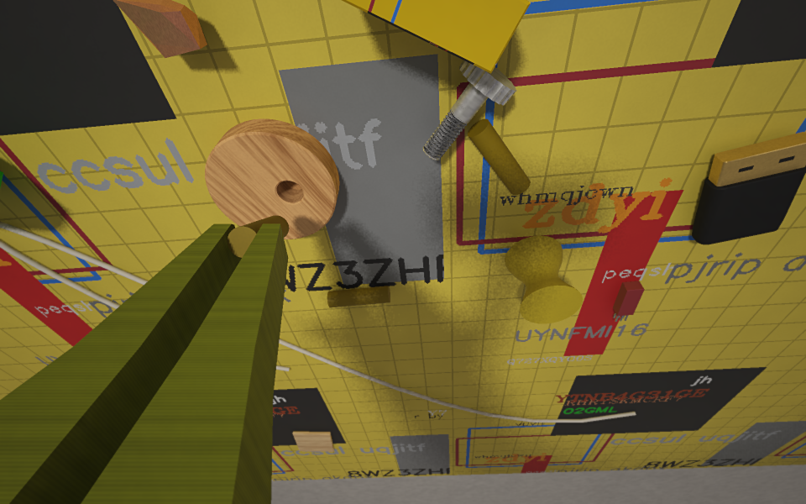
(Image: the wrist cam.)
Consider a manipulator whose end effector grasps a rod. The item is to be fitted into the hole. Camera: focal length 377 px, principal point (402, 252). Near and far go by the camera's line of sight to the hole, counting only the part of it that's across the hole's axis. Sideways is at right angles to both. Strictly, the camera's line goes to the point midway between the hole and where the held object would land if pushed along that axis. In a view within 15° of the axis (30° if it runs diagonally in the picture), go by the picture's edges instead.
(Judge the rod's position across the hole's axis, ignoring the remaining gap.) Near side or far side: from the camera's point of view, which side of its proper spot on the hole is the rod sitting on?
Far side
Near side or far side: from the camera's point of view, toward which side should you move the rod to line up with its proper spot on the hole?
Near side
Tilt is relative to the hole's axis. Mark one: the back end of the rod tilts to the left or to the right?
left
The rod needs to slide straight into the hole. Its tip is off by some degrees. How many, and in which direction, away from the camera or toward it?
30.4 degrees, away from the camera.
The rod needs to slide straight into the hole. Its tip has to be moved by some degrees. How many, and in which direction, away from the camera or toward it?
30.4 degrees, toward the camera.
